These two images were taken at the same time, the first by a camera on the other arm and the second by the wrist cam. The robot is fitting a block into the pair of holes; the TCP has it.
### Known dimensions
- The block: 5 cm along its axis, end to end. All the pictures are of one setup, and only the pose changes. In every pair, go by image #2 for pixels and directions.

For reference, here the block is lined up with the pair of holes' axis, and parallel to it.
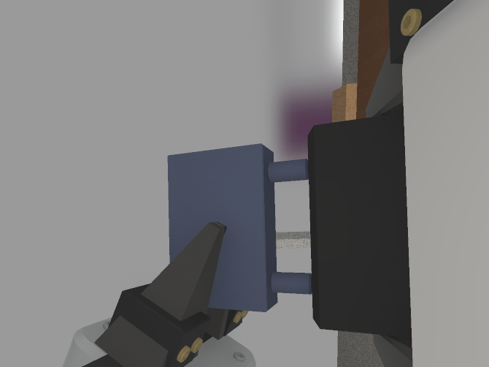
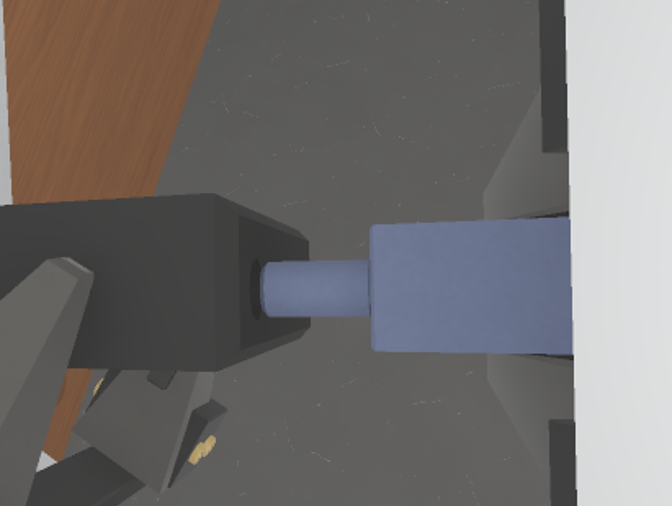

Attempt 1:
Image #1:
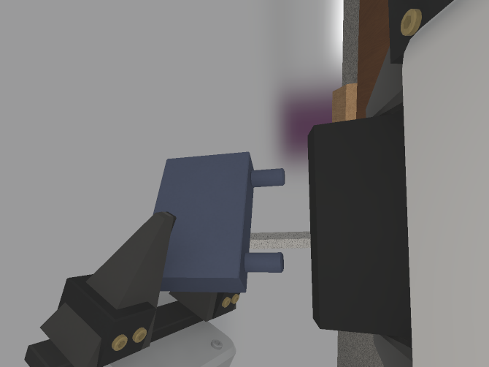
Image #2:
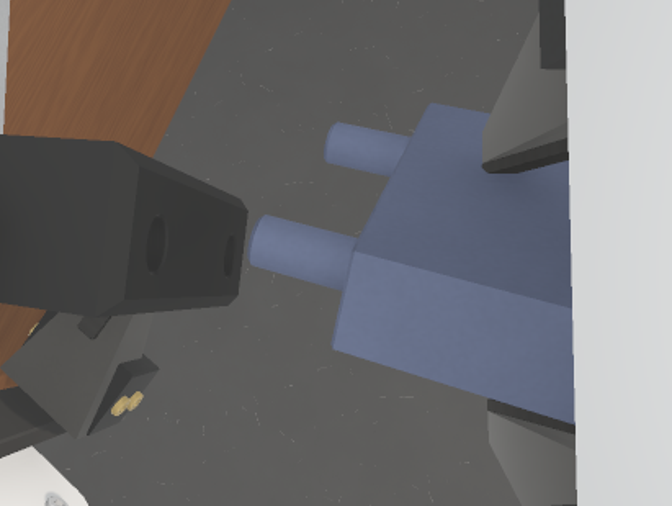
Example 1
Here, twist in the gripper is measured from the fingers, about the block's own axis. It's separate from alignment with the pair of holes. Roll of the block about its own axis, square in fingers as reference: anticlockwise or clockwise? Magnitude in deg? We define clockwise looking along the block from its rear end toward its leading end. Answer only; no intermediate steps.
anticlockwise, 30°
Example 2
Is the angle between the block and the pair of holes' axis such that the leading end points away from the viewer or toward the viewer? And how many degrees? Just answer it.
away, 1°
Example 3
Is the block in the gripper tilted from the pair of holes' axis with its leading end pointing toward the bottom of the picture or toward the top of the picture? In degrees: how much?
up, 9°
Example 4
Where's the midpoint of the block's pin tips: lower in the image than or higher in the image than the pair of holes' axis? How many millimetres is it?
higher, 11.4 mm
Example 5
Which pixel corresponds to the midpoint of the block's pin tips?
(296, 184)
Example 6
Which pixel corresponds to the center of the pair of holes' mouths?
(199, 251)
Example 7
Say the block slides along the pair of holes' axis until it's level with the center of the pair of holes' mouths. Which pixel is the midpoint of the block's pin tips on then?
(215, 178)
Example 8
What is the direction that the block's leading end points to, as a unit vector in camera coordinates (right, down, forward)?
[-0.90, -0.27, 0.35]

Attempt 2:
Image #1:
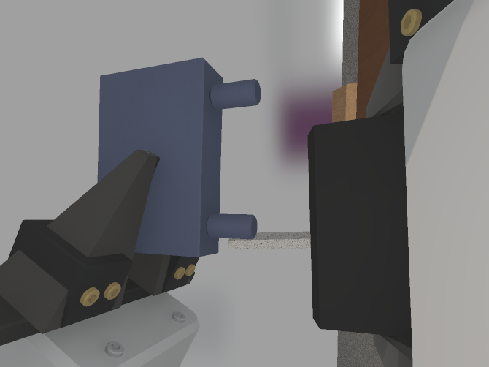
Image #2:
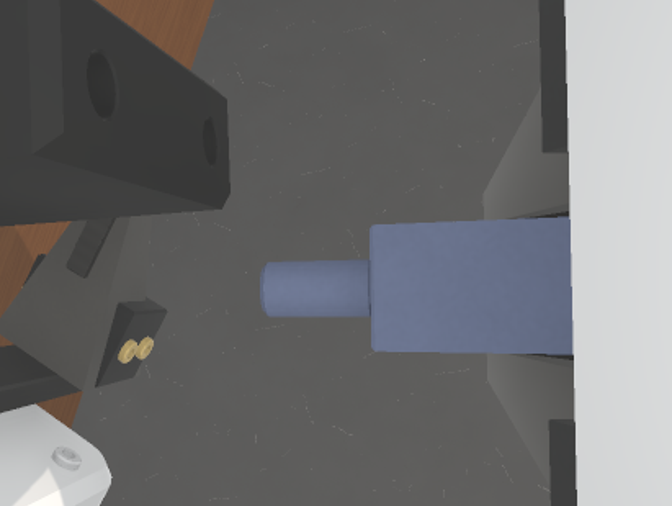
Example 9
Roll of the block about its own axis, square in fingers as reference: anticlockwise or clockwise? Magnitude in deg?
0°
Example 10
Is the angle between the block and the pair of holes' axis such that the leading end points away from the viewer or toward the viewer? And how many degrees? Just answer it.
toward, 3°
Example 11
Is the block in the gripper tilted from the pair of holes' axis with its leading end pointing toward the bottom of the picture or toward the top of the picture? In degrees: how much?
up, 2°
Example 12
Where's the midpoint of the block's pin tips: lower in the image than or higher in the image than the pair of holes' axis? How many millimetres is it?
lower, 25.2 mm
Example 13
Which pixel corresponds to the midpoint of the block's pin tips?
(289, 289)
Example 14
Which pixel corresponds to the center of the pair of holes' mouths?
(166, 118)
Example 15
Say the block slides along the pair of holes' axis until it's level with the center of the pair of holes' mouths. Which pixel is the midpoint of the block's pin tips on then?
(216, 291)
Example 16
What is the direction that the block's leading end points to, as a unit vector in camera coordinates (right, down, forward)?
[-0.94, 0.02, 0.35]

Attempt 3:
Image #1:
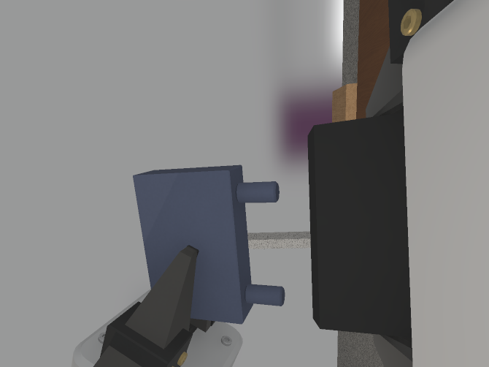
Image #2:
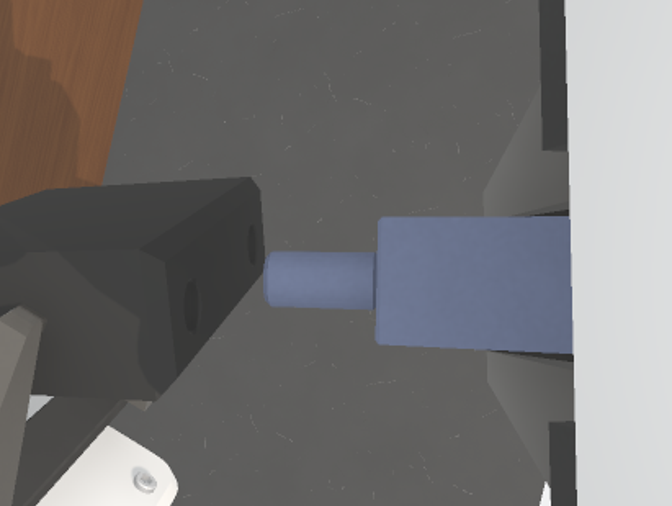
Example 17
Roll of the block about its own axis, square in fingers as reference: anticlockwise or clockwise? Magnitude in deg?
0°
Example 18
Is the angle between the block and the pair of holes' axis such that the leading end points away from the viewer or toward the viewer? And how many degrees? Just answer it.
toward, 3°
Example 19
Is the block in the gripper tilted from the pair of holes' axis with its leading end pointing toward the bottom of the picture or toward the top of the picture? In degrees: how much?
up, 2°
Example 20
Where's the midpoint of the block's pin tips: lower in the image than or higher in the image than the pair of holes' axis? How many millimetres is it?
lower, 1.5 mm
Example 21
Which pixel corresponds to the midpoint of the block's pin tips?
(289, 280)
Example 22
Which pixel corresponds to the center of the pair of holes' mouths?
(227, 271)
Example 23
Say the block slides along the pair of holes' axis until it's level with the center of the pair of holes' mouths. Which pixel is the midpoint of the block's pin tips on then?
(216, 280)
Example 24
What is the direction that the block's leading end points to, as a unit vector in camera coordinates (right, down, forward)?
[-0.95, -0.02, 0.33]

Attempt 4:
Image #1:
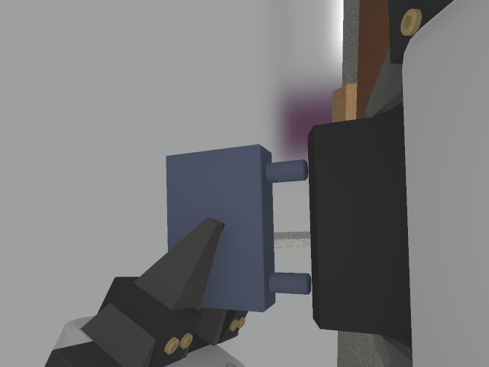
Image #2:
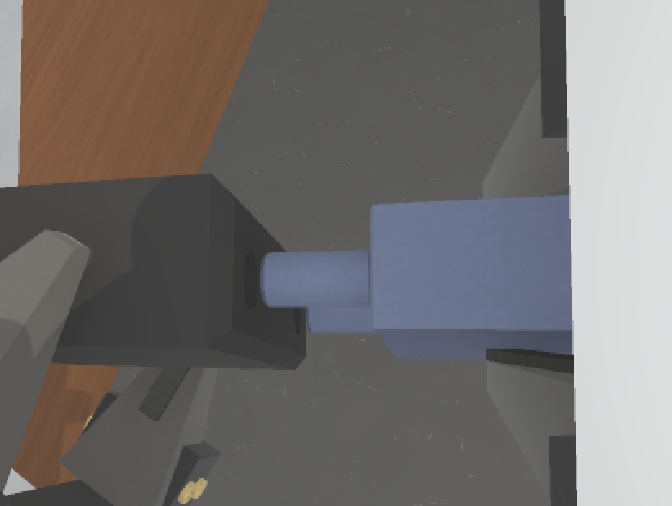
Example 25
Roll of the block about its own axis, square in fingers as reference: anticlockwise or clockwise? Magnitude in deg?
clockwise, 8°
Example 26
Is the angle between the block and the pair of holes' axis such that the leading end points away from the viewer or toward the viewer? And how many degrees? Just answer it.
0°
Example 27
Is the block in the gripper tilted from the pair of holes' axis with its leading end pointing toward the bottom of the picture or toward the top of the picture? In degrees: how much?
0°
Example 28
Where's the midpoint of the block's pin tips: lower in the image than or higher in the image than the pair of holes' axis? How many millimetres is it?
higher, 0.1 mm
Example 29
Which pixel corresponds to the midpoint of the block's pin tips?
(289, 298)
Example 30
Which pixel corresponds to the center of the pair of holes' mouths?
(278, 299)
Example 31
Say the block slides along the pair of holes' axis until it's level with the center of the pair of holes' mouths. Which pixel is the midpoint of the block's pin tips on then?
(277, 298)
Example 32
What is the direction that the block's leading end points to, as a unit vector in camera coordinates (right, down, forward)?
[-0.94, 0.02, 0.35]
